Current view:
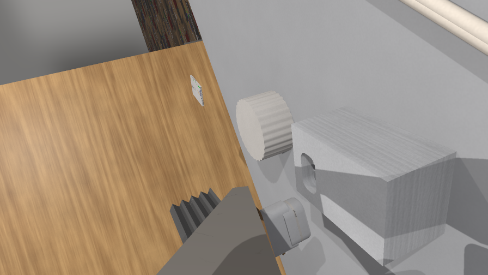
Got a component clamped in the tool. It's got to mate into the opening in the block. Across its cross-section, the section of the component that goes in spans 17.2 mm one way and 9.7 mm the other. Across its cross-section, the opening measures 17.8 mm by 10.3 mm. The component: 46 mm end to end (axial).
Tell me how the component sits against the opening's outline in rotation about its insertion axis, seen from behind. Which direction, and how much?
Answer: Counterclockwise, 10 degrees
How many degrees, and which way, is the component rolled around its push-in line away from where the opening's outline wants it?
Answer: 10° counterclockwise.
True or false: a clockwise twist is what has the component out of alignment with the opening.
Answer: False
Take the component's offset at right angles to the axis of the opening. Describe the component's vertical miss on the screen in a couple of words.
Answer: Too far down
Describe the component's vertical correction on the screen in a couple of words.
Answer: Move it up
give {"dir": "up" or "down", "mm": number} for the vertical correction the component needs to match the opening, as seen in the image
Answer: {"dir": "up", "mm": 14.8}
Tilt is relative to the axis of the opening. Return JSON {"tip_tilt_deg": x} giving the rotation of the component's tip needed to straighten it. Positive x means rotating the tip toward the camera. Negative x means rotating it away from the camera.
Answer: {"tip_tilt_deg": -4}
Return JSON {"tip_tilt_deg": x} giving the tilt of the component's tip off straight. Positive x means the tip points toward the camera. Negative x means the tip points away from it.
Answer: {"tip_tilt_deg": 4}
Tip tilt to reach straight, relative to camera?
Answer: 4° away from the camera.
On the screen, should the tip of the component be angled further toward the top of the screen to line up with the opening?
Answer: No
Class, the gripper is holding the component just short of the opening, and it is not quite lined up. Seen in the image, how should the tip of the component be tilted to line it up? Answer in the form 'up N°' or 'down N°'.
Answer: down 3°
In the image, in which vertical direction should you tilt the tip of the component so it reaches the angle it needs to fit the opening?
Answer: Down
